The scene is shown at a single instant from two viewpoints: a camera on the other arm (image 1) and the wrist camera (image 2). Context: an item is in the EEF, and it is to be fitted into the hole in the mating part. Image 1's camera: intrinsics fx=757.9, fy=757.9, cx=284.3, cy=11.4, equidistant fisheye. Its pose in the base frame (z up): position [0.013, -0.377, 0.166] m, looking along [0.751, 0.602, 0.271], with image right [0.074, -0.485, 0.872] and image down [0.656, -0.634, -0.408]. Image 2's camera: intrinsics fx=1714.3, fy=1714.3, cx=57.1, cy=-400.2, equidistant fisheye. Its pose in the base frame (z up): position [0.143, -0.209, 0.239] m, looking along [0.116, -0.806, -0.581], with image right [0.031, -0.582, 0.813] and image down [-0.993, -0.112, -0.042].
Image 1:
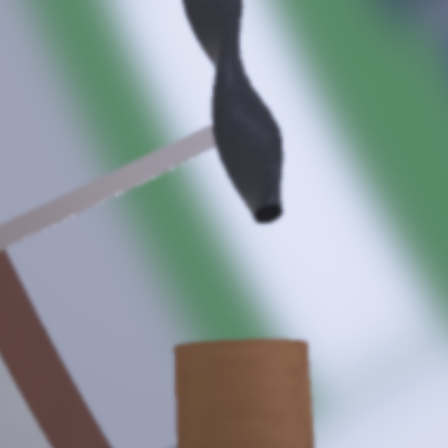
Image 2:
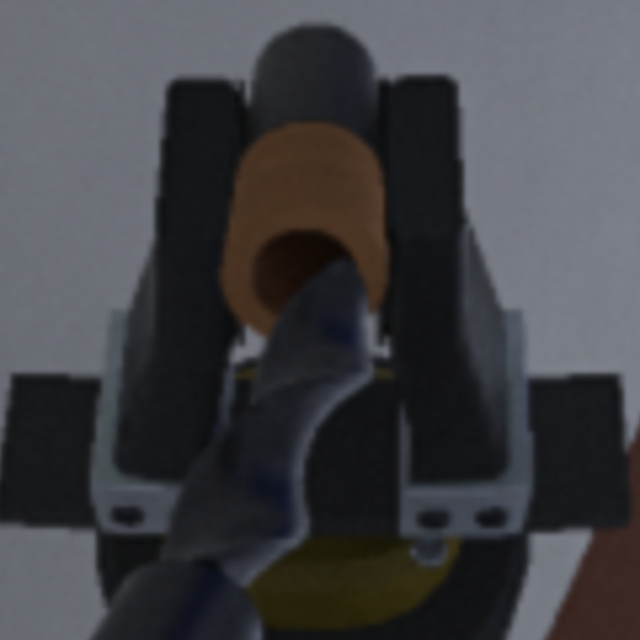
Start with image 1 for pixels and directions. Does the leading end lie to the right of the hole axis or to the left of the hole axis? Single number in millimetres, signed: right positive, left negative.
4.1
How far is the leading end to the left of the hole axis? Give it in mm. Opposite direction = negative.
-4.1
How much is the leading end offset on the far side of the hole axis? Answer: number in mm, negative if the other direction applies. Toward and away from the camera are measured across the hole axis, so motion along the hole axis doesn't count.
5.5
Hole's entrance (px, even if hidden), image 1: x=241, y=345
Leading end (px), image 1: x=268, y=214
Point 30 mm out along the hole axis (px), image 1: x=232, y=108
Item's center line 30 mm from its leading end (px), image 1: x=217, y=20
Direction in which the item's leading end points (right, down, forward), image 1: [0.26, 0.83, -0.50]
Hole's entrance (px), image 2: x=304, y=276
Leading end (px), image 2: x=344, y=306
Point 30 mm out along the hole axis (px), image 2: x=293, y=443
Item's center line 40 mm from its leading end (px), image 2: x=209, y=578
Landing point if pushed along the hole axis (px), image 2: x=345, y=221
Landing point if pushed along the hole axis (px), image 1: x=275, y=348
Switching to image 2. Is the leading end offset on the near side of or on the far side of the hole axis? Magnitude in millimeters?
Near side, 5.8 mm
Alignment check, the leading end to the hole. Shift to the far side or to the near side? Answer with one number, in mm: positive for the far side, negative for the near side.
5.8
